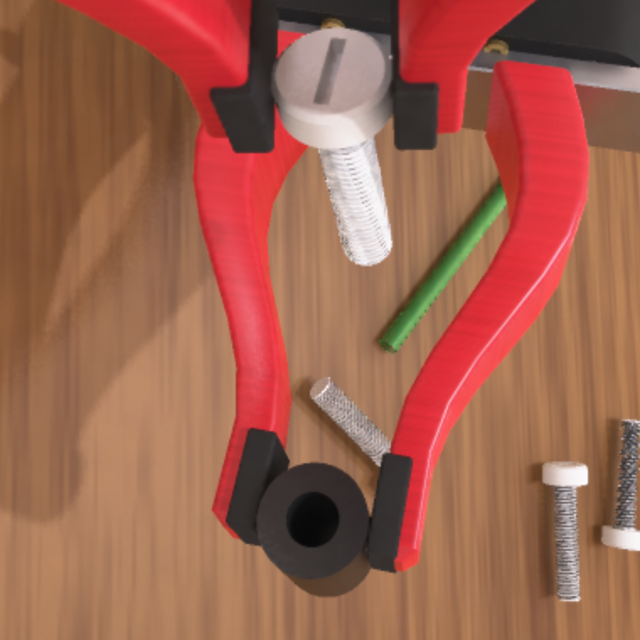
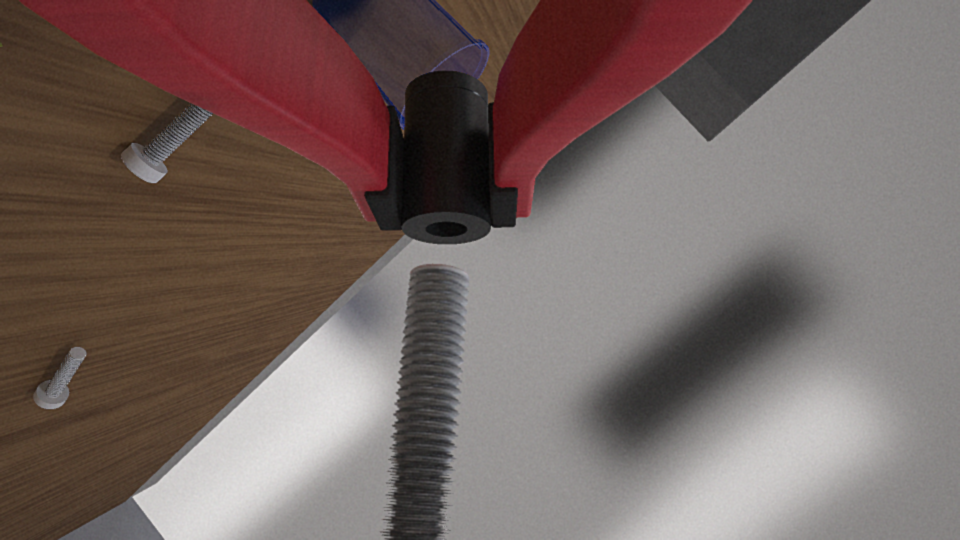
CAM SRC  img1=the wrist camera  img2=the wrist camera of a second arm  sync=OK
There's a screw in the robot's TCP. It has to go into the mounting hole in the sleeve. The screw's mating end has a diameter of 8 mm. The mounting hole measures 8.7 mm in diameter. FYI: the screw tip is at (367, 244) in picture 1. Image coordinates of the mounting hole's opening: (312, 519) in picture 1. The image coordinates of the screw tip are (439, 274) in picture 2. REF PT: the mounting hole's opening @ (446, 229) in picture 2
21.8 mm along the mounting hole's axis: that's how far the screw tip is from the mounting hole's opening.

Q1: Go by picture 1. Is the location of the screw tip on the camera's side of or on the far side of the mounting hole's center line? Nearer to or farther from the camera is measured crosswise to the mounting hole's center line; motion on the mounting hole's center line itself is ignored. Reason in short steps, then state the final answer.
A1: Picture 1: tip at (367, 244), mounting hole at (312, 519)
Picture 2: tip at (439, 274), mounting hole at (446, 229)
Let g be the gap along the axis, d the offset away from picture 1's camera, and s the offset to the right in picture 1
s ≈ 19.3 mm
In picture 1 it looks 30.7 mm out along the axis: 0.18 g + 0.93 d - 0.31 s = 30.7
In picture 2 it looks 5.8 mm out along the axis: 0.93 g - 0.31 d - 0.18 s = 5.8
Solving: g = 21.7 mm, d = 35.2 mm
Answer: Far side
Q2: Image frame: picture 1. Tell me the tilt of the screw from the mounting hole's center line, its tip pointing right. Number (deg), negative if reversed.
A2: +2
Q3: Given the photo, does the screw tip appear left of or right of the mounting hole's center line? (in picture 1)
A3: Right
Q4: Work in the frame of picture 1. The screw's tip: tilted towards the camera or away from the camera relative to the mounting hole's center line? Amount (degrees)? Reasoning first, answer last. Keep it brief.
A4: If it were straight, the screw would be seen about 24° from end-on
It's seen about 30° from end-on
Its rear end leans 30 - 24 = 6° away from the camera, so its tip points towards the camera
Answer: 6 degrees towards
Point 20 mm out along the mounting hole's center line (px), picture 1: (299, 497)
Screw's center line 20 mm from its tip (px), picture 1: (353, 176)
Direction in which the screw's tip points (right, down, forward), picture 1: [0.10, 0.54, 0.84]
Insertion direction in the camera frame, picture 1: [0.04, 0.45, 0.89]
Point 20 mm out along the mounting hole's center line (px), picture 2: (446, 325)
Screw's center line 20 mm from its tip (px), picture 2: (424, 432)
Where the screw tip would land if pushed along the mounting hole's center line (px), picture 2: (440, 126)
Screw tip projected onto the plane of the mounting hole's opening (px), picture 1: (373, 293)
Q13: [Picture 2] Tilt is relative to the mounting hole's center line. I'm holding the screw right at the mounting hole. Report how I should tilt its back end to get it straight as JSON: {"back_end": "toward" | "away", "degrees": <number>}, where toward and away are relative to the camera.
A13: {"back_end": "away", "degrees": 4}
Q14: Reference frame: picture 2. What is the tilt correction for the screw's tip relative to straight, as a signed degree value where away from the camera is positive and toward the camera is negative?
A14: -4°
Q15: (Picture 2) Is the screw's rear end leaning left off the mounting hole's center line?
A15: Yes
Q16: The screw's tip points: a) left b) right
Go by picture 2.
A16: b
